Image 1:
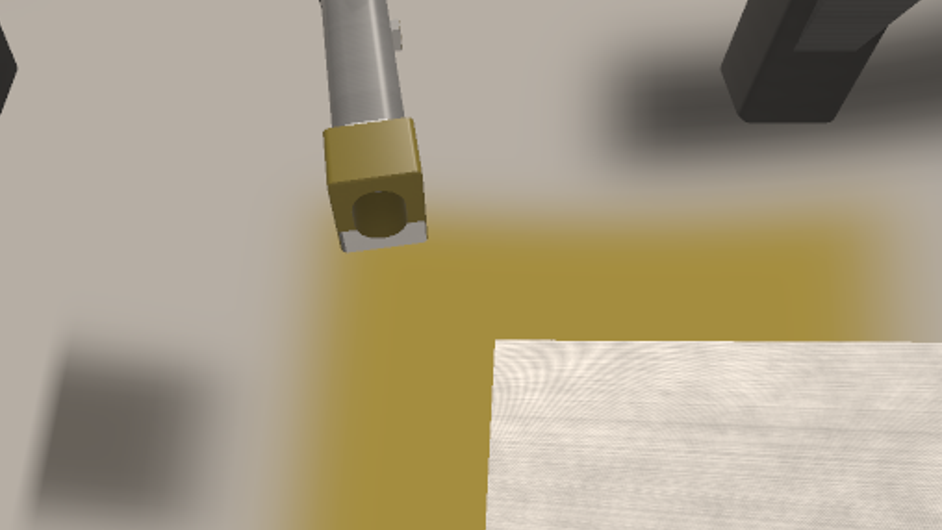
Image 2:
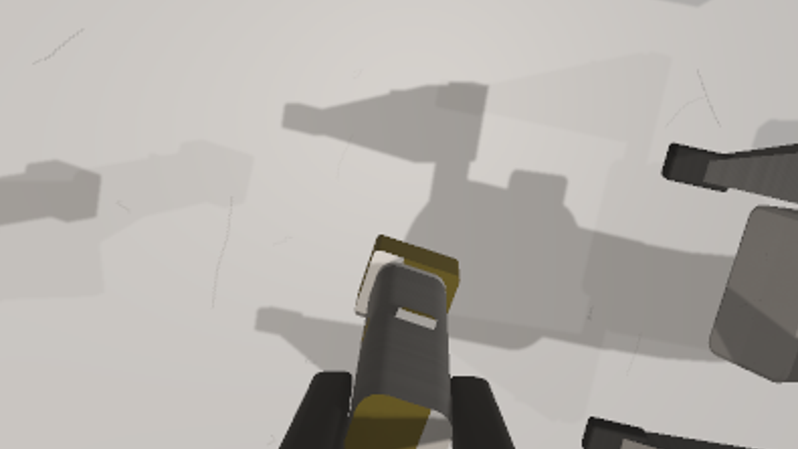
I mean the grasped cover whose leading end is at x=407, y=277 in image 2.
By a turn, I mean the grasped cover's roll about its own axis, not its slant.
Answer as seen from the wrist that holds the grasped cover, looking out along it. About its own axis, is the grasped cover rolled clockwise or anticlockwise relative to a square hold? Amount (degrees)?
clockwise, 17°
